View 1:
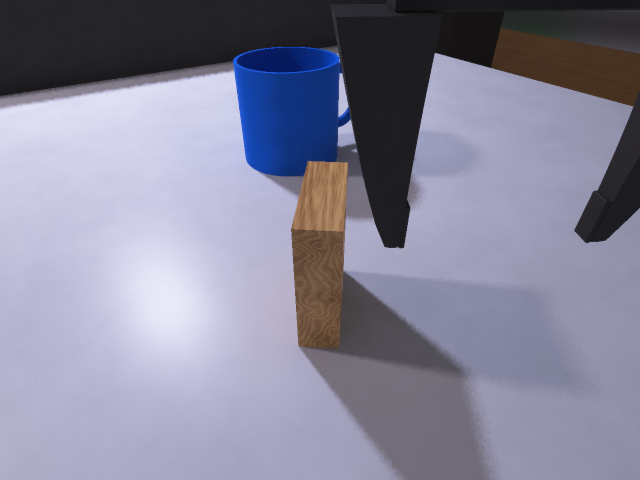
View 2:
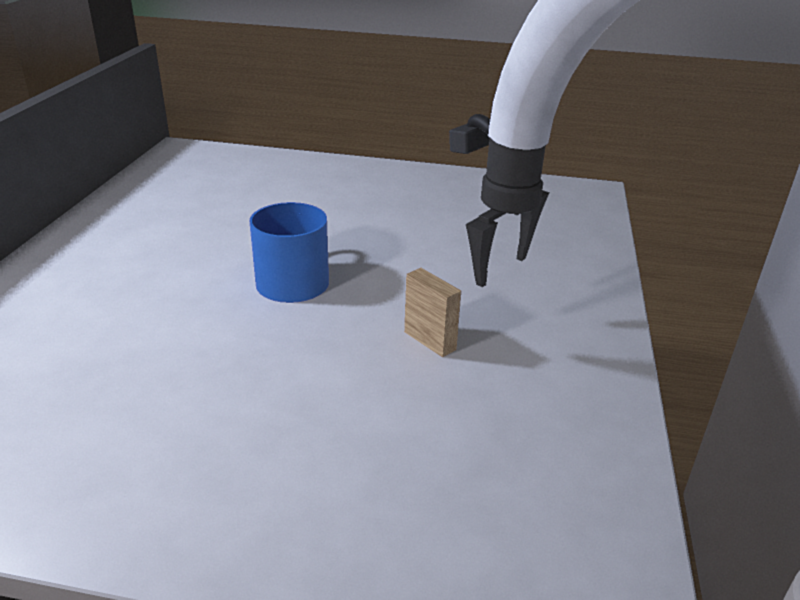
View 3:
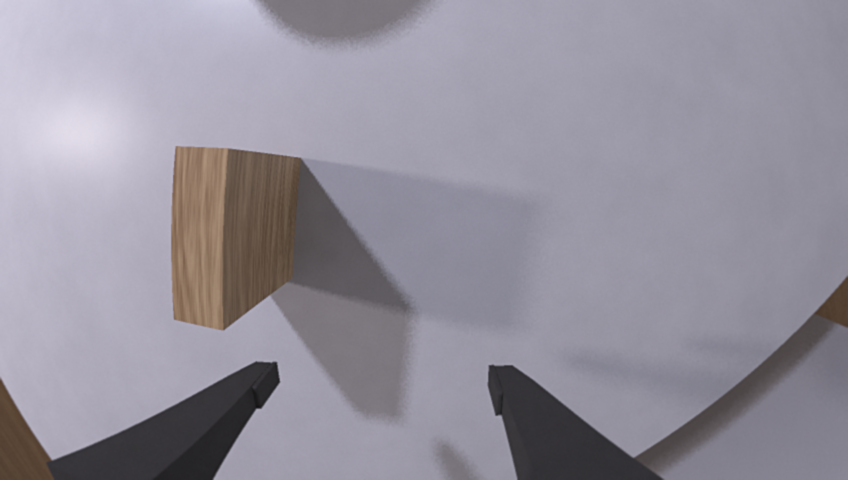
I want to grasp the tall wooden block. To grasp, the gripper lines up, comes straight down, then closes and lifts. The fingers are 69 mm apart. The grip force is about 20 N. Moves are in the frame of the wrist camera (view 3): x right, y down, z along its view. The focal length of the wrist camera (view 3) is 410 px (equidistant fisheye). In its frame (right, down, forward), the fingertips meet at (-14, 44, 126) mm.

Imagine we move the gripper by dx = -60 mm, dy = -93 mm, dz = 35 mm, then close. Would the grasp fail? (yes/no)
yes
